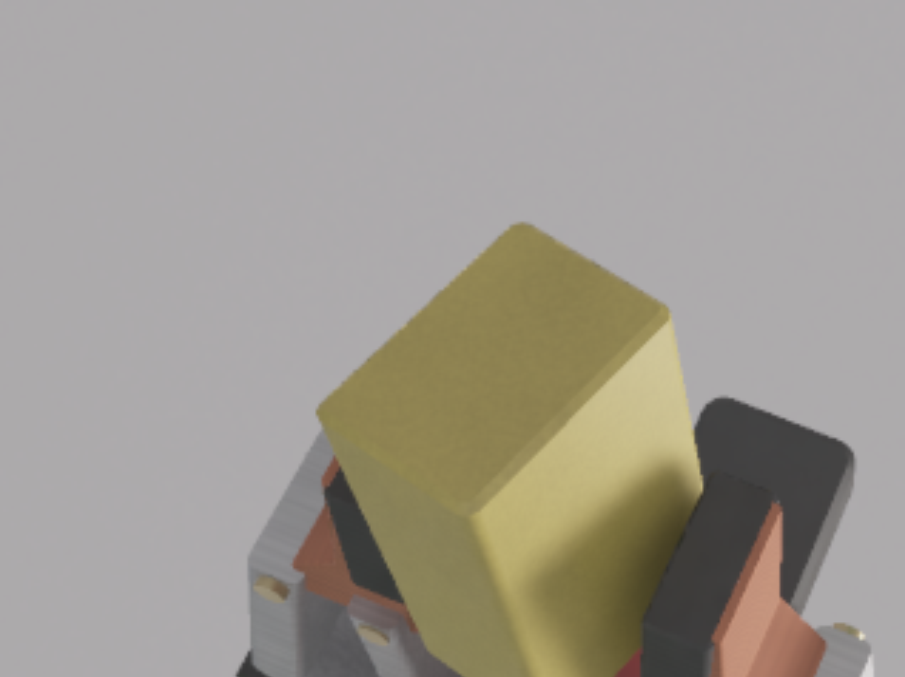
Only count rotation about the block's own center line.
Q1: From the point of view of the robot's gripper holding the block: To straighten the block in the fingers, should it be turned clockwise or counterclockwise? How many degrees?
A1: 17° clockwise
